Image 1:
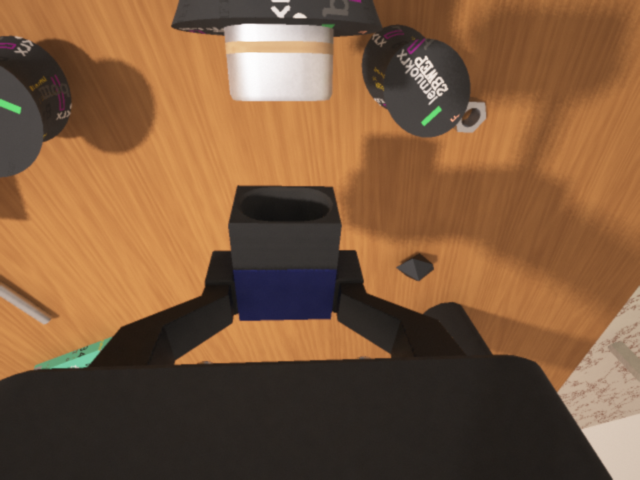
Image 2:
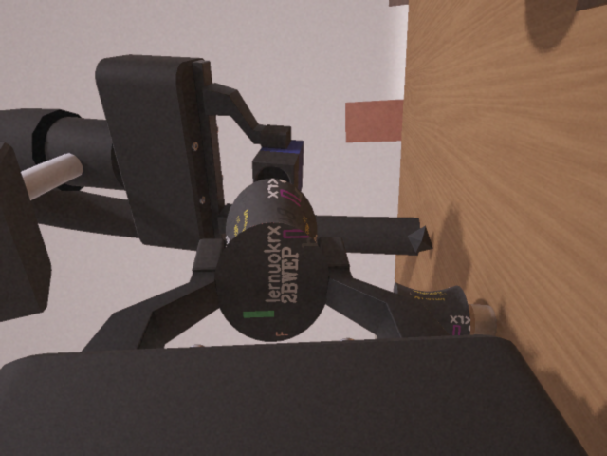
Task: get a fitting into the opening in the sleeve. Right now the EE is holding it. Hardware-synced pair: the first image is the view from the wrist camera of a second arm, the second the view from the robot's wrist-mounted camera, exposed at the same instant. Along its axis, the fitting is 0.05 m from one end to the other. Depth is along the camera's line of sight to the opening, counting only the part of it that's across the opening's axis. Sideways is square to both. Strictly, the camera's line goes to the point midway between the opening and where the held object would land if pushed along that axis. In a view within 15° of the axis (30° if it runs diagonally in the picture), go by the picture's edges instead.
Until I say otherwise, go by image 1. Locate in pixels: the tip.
[281, 99]
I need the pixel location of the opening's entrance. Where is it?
[285, 203]
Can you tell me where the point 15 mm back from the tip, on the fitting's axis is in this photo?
[279, 34]
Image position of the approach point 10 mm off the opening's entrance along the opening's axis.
[285, 173]
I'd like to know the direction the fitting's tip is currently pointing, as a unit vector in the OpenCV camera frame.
[0.00, 0.91, 0.41]
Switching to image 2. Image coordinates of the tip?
[271, 217]
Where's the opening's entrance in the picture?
[273, 190]
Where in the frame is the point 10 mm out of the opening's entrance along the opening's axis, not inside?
[269, 199]
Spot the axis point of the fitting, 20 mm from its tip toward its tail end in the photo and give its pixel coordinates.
[272, 240]
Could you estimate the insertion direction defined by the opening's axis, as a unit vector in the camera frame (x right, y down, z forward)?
[0.14, -0.52, 0.84]
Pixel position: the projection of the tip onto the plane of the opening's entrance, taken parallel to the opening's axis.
[282, 190]
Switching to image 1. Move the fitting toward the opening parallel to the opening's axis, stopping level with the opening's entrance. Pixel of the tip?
[282, 194]
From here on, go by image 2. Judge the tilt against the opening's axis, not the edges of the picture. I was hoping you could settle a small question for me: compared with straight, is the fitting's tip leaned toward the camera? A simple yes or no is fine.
No
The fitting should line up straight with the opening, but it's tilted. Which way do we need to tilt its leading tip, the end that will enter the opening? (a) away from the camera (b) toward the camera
b
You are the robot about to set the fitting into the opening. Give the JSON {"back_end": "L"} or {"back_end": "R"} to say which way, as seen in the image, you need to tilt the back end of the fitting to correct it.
{"back_end": "L"}
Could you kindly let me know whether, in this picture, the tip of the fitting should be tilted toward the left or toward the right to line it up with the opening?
The tip should be tilted toward the right.
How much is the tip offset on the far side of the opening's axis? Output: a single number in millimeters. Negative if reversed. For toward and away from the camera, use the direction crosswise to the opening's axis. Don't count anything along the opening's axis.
-3
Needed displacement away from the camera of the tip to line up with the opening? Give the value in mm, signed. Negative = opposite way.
3
